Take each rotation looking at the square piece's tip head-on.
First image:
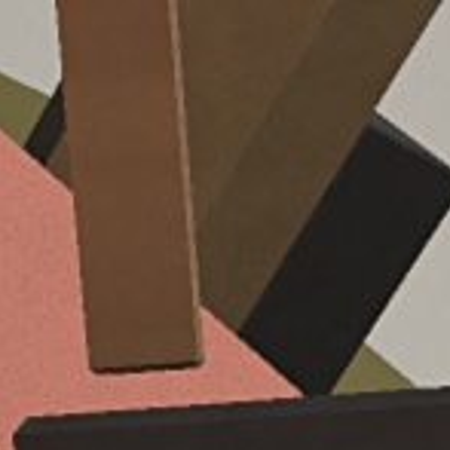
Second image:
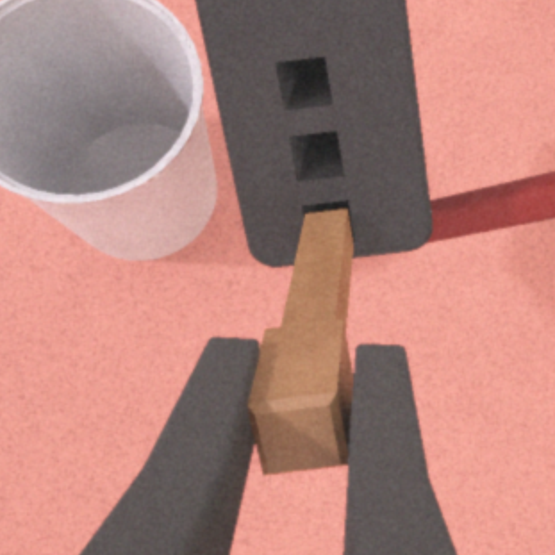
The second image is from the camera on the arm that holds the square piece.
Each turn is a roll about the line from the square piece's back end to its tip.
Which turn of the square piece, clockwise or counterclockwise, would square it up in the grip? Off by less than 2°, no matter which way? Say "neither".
counterclockwise
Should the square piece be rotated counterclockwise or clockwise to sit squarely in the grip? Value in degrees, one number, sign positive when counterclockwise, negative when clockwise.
11
